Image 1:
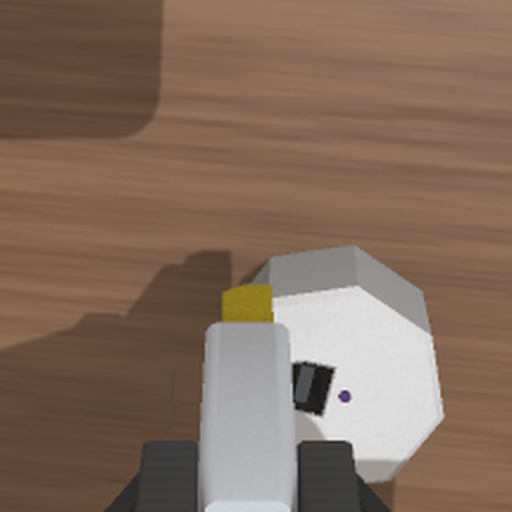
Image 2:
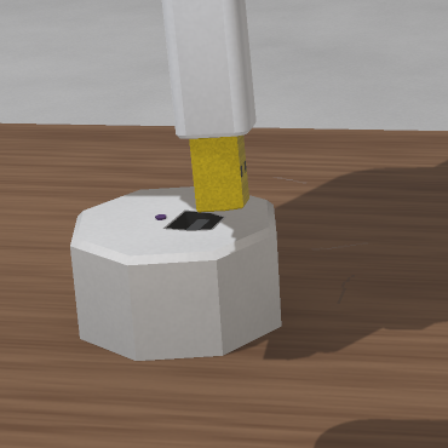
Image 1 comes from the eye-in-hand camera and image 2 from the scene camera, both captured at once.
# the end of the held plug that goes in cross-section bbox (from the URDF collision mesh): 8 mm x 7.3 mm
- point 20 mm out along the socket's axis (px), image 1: x=302, y=454

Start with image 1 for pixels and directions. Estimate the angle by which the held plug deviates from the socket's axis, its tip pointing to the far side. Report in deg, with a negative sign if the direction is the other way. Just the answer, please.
-6

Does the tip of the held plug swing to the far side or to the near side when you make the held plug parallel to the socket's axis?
far side
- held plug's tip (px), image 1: x=247, y=307

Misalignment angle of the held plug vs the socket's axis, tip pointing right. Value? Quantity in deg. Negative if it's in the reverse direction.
-3

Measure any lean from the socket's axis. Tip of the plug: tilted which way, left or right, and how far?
3° to the left

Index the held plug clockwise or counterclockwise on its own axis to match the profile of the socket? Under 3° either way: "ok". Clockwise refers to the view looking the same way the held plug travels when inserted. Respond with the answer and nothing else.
clockwise

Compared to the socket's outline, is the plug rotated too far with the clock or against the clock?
against
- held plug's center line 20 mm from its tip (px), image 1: x=247, y=385
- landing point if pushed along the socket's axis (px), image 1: x=250, y=281
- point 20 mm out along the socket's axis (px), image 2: x=188, y=110
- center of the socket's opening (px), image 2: x=196, y=221
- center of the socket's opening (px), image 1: x=304, y=386
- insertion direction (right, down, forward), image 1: [0.05, -0.25, 0.97]
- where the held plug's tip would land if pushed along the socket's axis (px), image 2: x=227, y=261
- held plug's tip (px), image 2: x=224, y=205
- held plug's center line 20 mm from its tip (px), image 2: x=211, y=80
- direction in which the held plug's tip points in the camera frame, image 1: [0.00, -0.35, 0.94]

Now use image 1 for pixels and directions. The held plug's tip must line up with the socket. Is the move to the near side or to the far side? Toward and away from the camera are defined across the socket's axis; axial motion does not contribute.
far side

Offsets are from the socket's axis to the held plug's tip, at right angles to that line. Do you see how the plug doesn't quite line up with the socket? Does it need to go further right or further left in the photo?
It needs to go further right.

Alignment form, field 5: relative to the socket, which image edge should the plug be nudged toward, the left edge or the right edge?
Right edge
